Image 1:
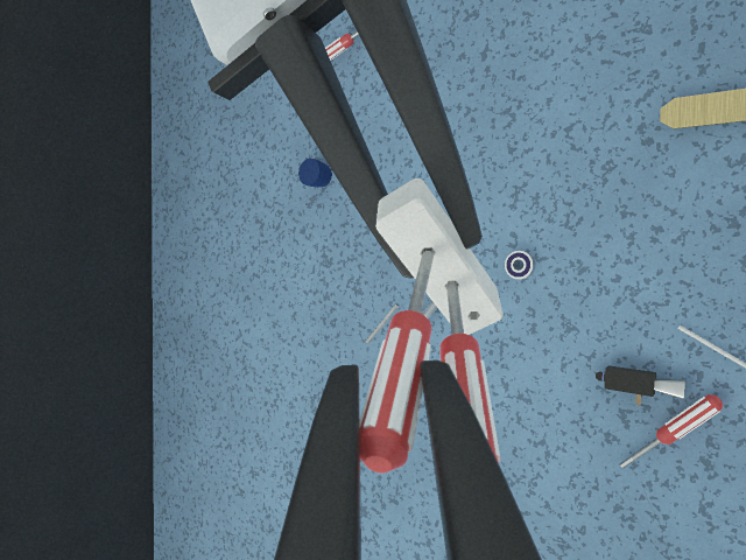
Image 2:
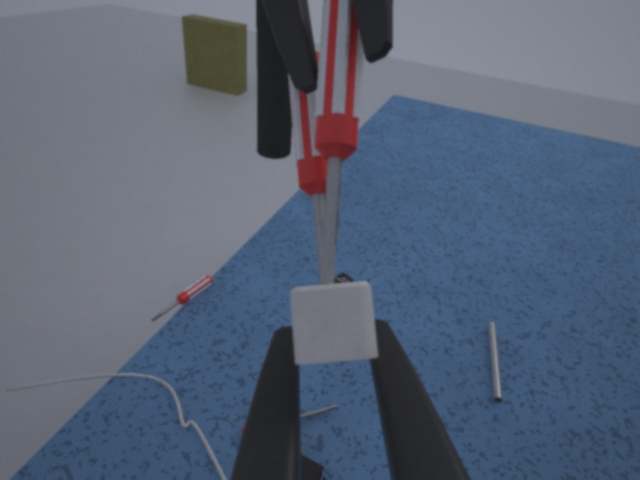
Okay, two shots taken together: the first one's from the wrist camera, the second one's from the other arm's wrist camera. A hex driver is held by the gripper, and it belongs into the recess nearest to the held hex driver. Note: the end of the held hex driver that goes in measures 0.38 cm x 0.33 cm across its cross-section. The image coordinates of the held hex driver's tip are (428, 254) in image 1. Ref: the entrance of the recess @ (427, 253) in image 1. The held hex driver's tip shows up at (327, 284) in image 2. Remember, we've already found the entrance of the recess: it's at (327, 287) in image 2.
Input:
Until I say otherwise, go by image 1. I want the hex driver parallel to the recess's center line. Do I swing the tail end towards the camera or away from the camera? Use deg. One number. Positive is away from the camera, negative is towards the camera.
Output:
-1
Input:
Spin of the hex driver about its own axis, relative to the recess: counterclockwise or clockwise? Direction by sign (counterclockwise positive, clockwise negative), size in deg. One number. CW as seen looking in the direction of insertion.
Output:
-8
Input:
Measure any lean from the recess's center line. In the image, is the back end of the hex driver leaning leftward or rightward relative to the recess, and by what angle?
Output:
Leftward, 9°
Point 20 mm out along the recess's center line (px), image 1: (429, 289)
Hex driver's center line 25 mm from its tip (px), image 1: (416, 303)
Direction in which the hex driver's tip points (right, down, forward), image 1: [0.21, -0.58, 0.78]
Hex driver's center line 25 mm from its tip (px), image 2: (333, 186)
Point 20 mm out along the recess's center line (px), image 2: (320, 209)
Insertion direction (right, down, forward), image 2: [0.09, 0.99, -0.14]
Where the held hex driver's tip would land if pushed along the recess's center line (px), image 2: (327, 287)
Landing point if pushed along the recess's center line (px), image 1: (428, 253)
